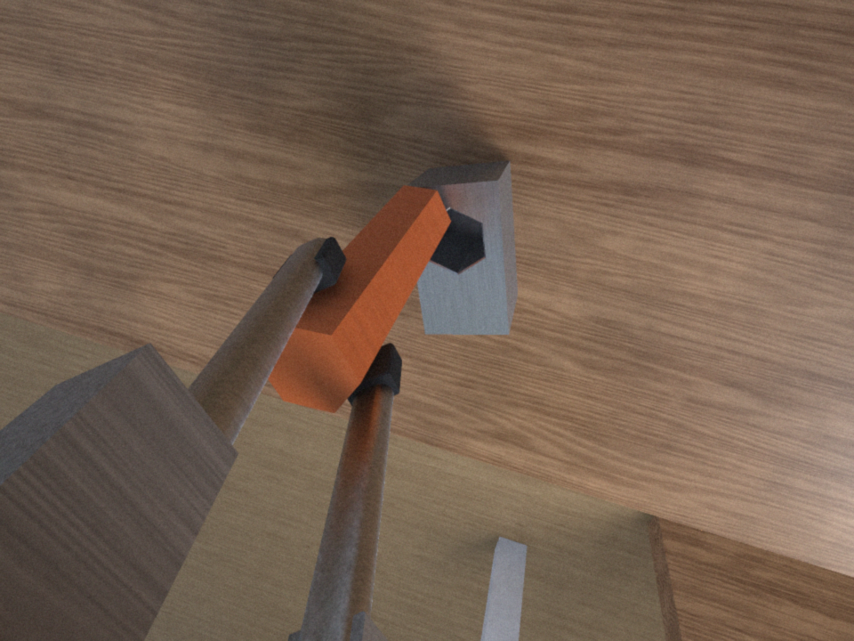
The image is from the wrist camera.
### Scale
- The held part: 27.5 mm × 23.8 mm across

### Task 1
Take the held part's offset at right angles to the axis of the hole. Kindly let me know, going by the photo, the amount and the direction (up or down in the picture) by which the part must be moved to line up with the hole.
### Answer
Down, 11.3 mm
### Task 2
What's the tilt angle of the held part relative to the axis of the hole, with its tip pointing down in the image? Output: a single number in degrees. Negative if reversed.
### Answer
-4
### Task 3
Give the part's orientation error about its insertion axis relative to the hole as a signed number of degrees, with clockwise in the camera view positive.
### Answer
-16°
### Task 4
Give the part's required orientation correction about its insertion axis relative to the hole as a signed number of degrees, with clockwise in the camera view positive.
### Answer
16°
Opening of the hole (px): [453, 242]
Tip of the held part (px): [418, 216]
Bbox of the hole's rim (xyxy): [424, 210, 484, 272]
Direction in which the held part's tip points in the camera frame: [0.24, -0.52, 0.82]
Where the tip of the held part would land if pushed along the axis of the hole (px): [420, 213]
